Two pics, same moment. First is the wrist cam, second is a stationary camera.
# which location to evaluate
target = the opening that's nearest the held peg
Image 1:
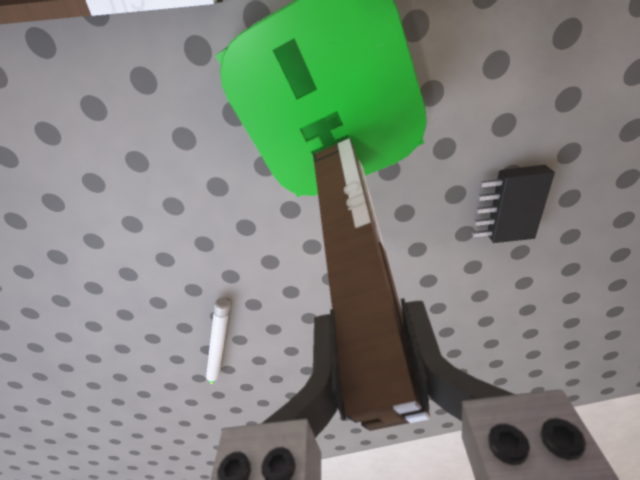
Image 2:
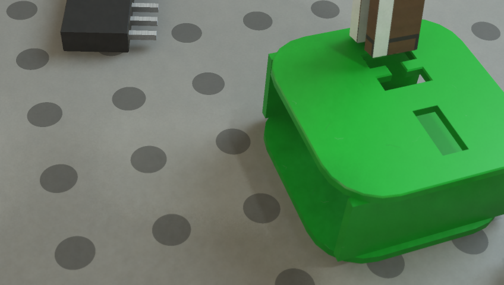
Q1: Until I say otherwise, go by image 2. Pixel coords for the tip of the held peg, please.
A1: (382, 43)
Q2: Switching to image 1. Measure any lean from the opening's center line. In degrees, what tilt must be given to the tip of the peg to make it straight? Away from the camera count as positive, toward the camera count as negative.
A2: +13°
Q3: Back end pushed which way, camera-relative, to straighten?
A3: Toward the camera.
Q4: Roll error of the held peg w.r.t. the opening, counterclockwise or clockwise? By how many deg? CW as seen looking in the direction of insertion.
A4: 0 deg
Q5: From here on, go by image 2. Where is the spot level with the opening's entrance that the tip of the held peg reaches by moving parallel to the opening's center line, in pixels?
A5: (381, 48)
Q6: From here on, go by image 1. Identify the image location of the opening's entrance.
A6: (327, 138)
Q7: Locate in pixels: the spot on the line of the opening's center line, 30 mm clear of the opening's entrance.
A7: (330, 172)
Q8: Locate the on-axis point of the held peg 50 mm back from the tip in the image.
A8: (358, 259)
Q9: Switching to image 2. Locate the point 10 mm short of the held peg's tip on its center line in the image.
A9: (386, 14)
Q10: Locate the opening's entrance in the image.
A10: (396, 67)
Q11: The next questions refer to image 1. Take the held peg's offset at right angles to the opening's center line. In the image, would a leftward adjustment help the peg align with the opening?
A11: Yes
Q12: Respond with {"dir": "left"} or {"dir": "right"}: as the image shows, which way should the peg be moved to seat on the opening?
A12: {"dir": "left"}
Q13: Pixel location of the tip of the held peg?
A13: (338, 160)
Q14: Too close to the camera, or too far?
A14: Too far.
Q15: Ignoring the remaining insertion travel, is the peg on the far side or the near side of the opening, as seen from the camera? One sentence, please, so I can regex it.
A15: It is on the far side.
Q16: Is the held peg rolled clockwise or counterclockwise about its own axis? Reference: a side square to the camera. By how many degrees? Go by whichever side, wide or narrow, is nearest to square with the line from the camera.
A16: counterclockwise, 13 deg
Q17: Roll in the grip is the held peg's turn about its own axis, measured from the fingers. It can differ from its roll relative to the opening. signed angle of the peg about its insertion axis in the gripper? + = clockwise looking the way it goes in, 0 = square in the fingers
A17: -13°
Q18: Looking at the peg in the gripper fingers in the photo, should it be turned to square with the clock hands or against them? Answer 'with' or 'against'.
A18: with
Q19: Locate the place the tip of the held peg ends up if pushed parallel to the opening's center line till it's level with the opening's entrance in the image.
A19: (338, 158)
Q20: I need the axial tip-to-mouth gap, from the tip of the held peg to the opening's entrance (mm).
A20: 2.0 mm
